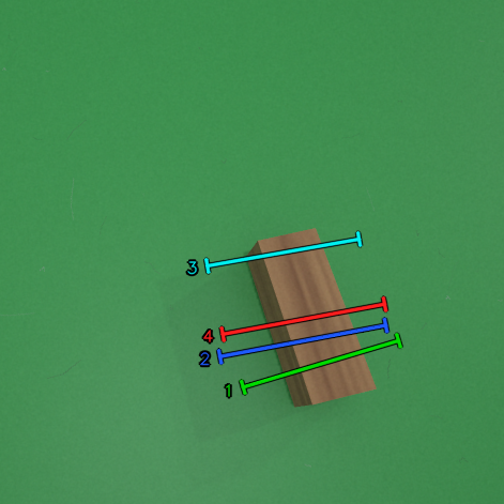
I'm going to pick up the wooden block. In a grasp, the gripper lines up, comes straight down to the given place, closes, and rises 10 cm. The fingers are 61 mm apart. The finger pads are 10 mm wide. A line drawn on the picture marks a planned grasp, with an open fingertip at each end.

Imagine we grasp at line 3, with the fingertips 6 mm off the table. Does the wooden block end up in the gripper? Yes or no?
Yes
